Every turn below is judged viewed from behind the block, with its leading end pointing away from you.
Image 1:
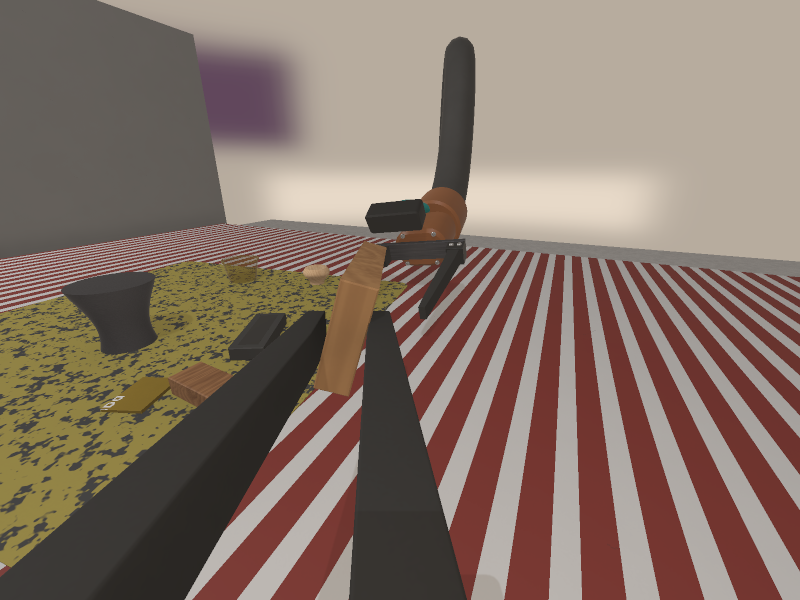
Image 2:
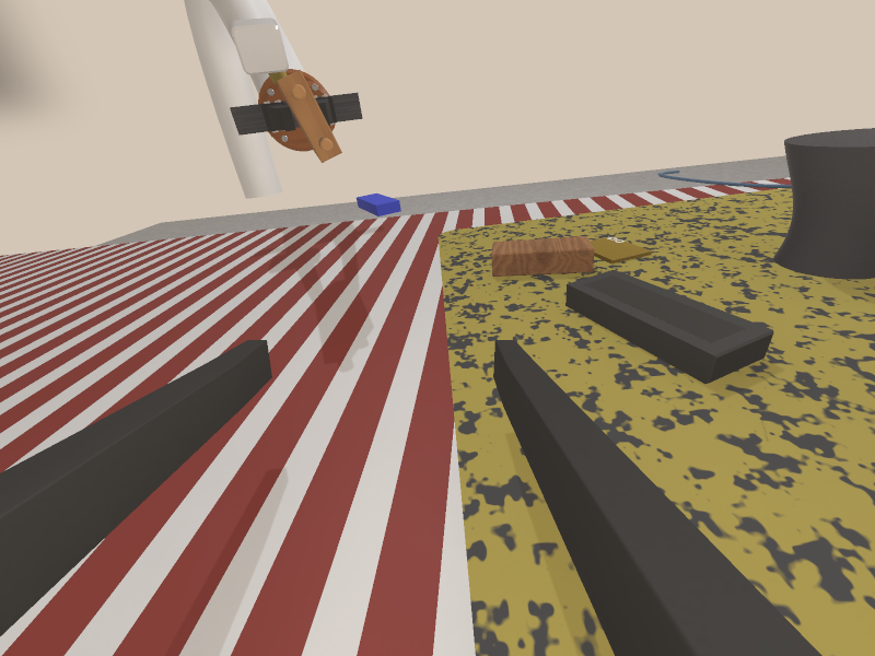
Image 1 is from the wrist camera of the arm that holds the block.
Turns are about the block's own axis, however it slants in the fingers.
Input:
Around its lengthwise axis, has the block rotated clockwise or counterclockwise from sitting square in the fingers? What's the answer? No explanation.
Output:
Clockwise
